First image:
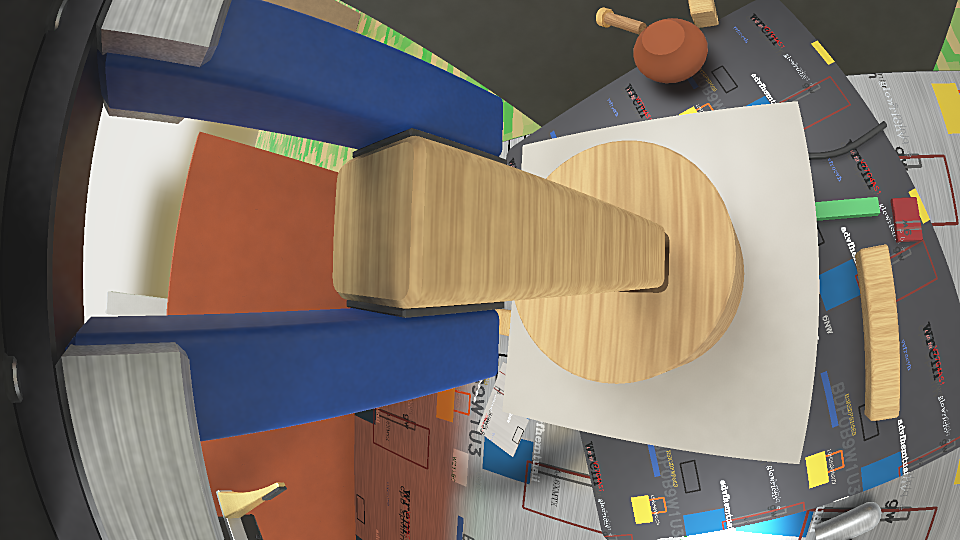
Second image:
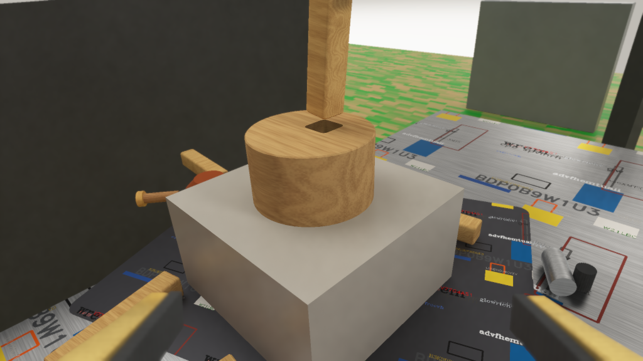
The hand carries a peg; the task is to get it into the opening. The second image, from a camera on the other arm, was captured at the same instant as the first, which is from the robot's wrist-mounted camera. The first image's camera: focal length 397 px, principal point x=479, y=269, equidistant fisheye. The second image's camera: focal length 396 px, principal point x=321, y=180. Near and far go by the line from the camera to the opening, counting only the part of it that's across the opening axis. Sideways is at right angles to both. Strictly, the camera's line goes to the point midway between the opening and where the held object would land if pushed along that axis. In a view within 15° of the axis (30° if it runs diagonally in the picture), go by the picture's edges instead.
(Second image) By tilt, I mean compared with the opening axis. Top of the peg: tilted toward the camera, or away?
Toward
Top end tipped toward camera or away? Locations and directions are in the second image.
toward
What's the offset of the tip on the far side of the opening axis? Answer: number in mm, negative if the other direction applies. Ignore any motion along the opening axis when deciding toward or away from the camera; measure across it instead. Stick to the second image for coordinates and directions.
+2.0
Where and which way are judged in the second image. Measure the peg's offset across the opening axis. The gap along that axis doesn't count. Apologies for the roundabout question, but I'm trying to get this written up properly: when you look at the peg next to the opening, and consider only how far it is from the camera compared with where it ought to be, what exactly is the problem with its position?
It's too far from the camera
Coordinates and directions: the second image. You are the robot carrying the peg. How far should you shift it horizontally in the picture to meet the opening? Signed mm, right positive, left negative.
-1.2 mm
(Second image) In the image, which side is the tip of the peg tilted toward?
Left
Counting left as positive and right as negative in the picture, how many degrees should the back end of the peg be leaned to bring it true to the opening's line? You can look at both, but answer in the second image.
5°
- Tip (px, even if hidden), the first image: x=636, y=255
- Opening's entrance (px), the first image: x=640, y=261
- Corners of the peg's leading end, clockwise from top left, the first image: x=610, y=228, x=662, y=226, x=662, y=284, x=610, y=282
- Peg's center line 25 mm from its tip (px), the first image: x=612, y=252
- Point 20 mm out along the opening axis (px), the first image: x=623, y=253
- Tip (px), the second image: x=324, y=112
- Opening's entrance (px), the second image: x=323, y=126
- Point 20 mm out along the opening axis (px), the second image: x=323, y=103
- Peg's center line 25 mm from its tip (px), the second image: x=326, y=84
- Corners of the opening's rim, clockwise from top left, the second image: x=302, y=126, x=324, y=119, x=345, y=125, x=323, y=133
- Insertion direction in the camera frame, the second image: [0.04, 0.88, 0.47]
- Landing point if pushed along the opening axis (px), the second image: x=325, y=125
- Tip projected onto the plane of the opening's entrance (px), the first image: x=645, y=260
